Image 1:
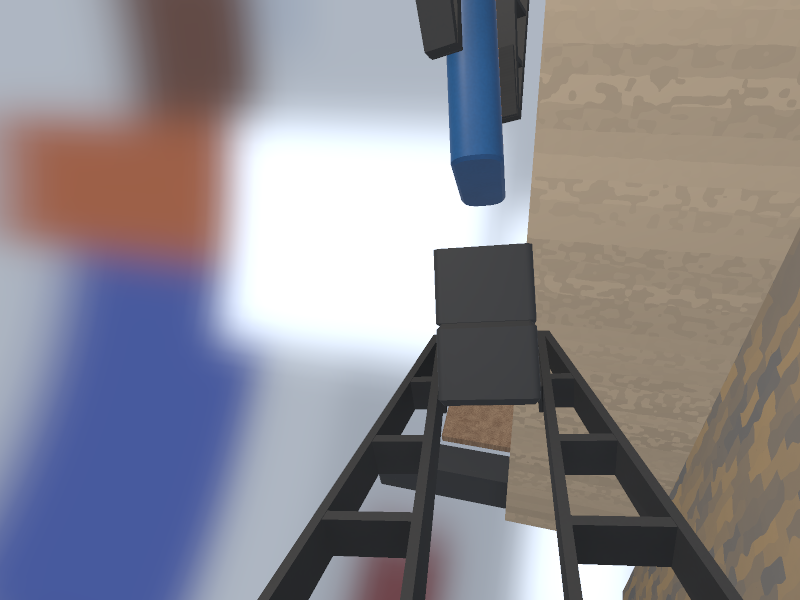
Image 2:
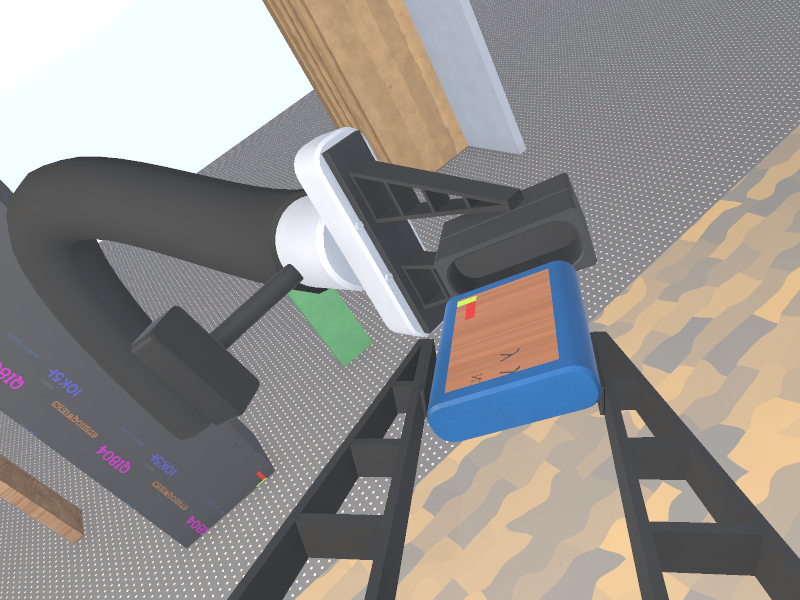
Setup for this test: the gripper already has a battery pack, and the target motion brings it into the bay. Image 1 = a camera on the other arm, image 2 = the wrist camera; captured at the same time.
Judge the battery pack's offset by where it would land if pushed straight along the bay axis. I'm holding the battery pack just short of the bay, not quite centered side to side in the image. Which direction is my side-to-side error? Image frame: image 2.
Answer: Leftward.

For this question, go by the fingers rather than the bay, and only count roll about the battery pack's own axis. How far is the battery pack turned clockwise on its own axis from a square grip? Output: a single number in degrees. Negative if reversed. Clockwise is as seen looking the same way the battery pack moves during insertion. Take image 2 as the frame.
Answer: -19
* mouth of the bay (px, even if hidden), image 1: (486, 266)
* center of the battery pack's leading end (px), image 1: (480, 185)
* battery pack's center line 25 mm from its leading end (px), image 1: (477, 108)
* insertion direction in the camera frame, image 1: [0.03, 0.99, -0.13]
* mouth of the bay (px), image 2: (513, 263)
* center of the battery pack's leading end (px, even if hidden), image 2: (510, 295)
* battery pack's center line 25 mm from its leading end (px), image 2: (510, 334)
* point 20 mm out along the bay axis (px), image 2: (513, 288)
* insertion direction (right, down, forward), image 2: [0.16, -0.51, 0.85]
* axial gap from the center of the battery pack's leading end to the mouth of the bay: 25.2 mm
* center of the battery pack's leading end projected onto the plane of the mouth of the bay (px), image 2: (509, 262)
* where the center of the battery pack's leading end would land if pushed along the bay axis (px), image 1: (484, 265)
